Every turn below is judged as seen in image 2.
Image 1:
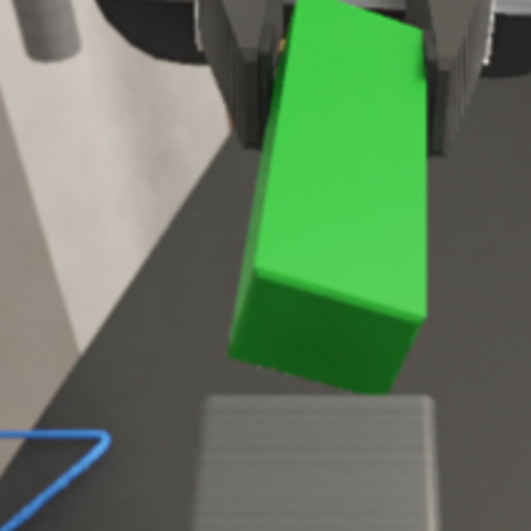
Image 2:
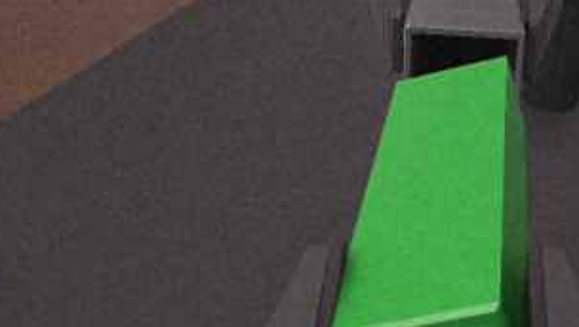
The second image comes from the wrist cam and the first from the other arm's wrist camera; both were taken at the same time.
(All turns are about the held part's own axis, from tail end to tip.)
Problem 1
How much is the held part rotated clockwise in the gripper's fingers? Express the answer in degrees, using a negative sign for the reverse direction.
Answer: -16

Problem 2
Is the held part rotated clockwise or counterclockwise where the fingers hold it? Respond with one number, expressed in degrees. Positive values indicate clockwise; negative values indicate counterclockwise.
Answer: -16
